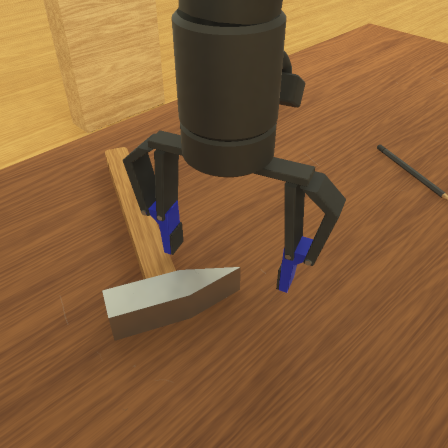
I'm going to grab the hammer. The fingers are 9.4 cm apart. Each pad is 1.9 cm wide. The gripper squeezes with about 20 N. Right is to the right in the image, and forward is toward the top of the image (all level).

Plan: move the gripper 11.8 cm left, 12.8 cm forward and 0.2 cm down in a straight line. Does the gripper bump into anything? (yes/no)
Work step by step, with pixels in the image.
Path of the gripper's tip: [227, 264] to [116, 178]
Height above the table: 2.8 cm to 2.6 cm
Nothing is in the way.
Answer: no
